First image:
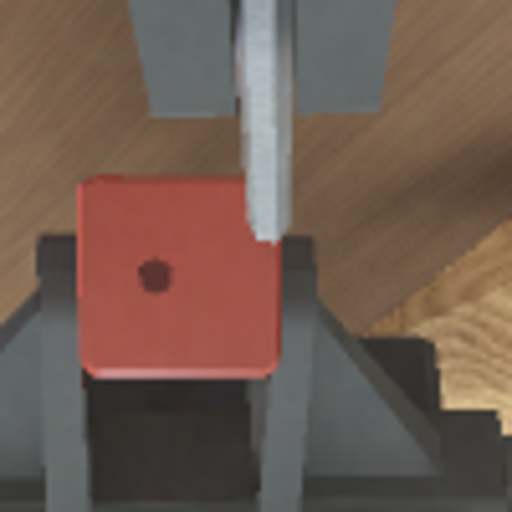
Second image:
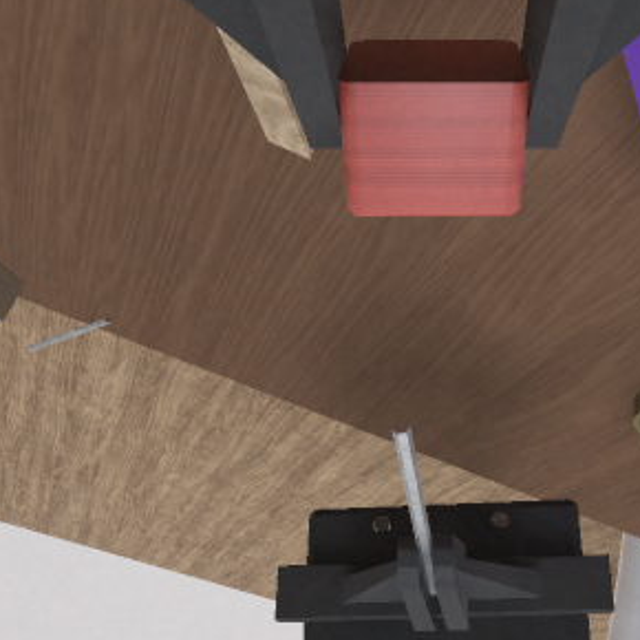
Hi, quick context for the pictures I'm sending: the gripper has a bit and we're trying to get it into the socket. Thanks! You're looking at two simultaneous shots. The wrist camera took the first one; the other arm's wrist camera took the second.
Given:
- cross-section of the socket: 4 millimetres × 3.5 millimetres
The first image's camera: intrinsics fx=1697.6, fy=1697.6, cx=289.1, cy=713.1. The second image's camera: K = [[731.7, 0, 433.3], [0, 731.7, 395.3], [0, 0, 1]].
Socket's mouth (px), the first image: (155, 276)
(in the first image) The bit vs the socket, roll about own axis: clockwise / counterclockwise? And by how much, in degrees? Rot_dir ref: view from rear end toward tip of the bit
Unclear from this view: somewhere between 5.0 deg counterclockwise and 42.0 deg counterclockwise. I'd look again from closer, or from another side.
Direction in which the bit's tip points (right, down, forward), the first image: [0.00, -0.02, 1.00]
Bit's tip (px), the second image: (401, 428)
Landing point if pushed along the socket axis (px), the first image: (232, 251)
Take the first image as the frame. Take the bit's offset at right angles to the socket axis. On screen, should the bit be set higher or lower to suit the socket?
lower
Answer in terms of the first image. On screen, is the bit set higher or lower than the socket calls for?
higher
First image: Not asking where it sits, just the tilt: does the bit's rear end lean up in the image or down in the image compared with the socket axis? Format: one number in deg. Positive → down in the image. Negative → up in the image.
-11.3
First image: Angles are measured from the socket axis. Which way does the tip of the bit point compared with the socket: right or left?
Right
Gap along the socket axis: 0.045 m
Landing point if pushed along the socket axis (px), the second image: (392, 178)
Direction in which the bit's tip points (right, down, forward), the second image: [-0.09, -0.65, -0.75]
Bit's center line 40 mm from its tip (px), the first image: (263, 42)
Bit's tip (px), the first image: (268, 224)
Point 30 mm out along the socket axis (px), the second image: (449, 366)
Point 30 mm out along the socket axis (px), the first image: (162, 265)
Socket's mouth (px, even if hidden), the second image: (452, 185)
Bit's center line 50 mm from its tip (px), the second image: (428, 564)
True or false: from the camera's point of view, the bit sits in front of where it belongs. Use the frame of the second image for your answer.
False
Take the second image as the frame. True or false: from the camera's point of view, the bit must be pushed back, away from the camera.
False
